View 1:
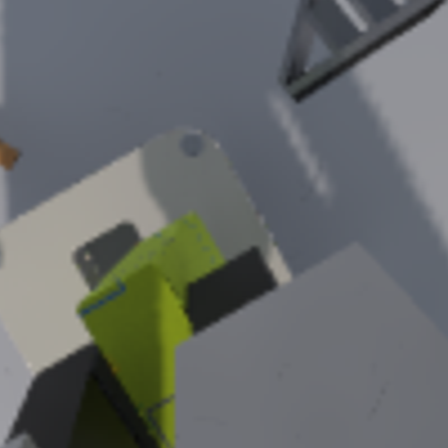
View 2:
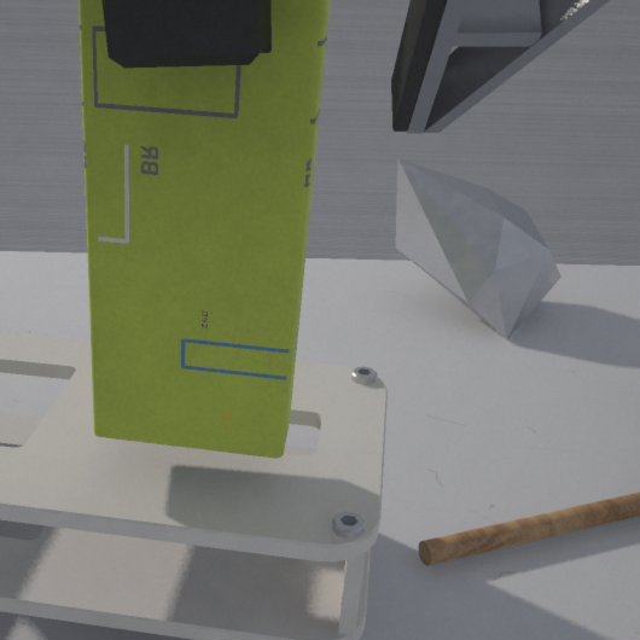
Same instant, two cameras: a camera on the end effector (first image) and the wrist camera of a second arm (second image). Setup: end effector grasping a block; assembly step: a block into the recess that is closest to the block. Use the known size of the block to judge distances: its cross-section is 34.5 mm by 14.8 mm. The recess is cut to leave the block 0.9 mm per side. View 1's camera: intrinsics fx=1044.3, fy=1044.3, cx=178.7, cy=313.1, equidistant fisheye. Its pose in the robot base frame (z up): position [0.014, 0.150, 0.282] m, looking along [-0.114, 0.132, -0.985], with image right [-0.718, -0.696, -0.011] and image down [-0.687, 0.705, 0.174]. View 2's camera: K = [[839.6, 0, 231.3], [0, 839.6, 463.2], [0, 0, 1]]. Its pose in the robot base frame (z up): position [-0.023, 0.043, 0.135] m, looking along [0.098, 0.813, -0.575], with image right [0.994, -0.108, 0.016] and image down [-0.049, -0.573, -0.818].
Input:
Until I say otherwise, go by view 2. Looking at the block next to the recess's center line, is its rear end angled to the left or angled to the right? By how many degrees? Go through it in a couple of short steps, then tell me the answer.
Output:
Tip at (193, 429)
50 mm back along its center line: (203, 145)
If it were straight, that would be at (190, 150)
The difference has a component of 11.9 px to the right
At about 6.53 px/mm, that's 11.9 / 6.53 = 1.8 mm
Its rear end leans asin(1.8 / 50) = 2° that way, so its tip points to the left
So: Right, 2°

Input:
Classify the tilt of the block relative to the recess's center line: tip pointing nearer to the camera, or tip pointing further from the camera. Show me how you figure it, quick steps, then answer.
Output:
If it were straight, the block would be seen about 57° from end-on
It's seen about 62° from end-on
Its rear end leans 62 - 57 = 5° further from the camera, so its tip points nearer to the camera
So: Nearer

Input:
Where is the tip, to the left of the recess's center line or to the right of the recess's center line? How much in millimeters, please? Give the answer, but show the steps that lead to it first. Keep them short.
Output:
Tip at (193, 429), recess at (231, 424)
Gap along the axis ≈ 8.0 mm
Pushed straight in, it lands at (194, 464)
Its miss has a component of 36.7 px to the left
Scale that way ≈ 5.05 px/mm
Offset = 36.7 / 5.05 = 7.3 mm
So: Left, 7.3 mm

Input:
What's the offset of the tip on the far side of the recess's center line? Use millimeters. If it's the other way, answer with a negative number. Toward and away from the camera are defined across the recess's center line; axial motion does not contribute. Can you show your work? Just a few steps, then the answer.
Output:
Tip at (193, 429), recess at (231, 424)
Gap along the axis ≈ 8.0 mm
Pushed straight in, it lands at (194, 464)
Its miss has a component of 40.2 px nearer to the camera
Scale that way ≈ 2.81 px/mm
Offset = 40.2 / 2.81 = 14.3 mm
So: -14.3
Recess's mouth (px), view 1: (138, 303)
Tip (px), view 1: (205, 292)
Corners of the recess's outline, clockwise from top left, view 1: (68, 253), (130, 217), (207, 352), (146, 386)
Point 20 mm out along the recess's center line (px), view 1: (133, 318)
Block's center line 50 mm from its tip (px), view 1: (186, 342)
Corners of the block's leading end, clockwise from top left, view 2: (114, 401), (290, 421), (282, 459), (91, 437)
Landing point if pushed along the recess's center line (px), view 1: (205, 286)

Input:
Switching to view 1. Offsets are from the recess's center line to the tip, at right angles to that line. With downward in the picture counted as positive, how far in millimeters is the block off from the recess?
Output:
-3.8 mm

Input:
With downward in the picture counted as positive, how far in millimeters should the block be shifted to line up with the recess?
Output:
+3.8 mm
